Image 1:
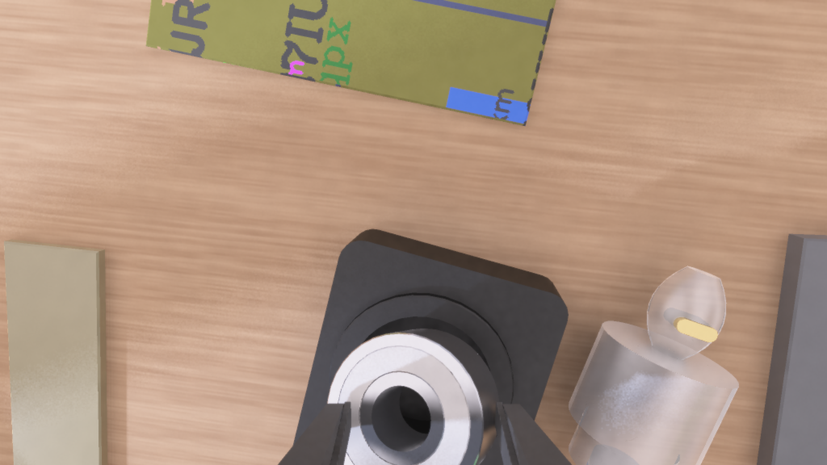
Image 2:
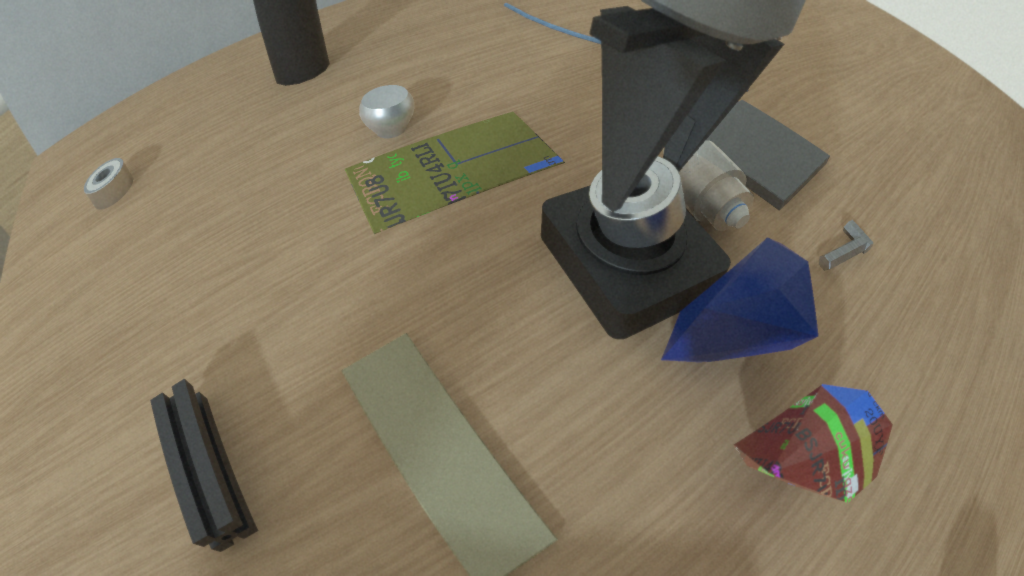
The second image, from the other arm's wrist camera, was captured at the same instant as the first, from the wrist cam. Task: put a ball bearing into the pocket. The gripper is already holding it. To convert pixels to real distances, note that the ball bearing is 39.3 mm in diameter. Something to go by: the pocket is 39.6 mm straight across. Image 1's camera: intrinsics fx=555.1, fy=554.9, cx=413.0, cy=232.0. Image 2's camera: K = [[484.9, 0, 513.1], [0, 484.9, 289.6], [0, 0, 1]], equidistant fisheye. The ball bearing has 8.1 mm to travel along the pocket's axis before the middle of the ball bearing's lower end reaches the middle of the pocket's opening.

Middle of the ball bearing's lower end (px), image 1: [425, 404]
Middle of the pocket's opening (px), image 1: [419, 385]
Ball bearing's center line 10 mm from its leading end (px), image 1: [412, 412]
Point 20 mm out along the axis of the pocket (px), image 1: [412, 421]
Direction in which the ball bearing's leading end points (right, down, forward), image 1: [0.35, 0.10, 0.93]
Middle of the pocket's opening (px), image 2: [633, 226]
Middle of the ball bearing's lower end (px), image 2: [642, 213]
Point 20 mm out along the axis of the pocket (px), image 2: [641, 193]
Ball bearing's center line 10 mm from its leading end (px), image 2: [637, 197]
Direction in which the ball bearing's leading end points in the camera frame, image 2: [0.37, 0.57, 0.73]
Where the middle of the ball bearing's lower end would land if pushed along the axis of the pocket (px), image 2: [638, 226]
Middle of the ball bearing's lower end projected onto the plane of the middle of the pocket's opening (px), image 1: [427, 390]

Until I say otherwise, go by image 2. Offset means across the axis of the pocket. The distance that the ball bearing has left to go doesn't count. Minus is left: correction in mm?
-2.3 mm

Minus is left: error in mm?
2.3 mm

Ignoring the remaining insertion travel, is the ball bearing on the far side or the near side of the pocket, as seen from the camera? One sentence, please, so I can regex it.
It is on the far side.

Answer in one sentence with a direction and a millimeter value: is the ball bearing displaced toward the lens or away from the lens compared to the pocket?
It is displaced 1.2 mm away from the lens.

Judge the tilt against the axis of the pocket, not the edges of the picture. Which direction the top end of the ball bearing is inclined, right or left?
It is inclined to the left.

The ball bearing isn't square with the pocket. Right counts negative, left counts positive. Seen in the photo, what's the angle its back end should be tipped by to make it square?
-21°
